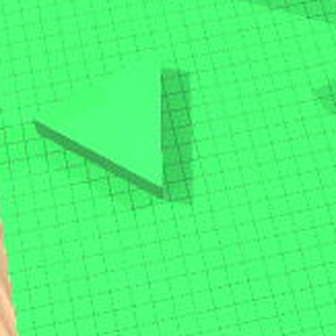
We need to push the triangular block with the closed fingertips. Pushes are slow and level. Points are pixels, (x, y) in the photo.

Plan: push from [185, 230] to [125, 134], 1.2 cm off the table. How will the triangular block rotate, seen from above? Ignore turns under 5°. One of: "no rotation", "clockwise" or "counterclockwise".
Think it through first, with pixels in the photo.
In the photo, it goes mostly up.
The center of mass is at [119, 124].
The push's line passes through the center of mass.
Pushing up, through the center of mass, slides it with almost no turn.
Answer: no rotation
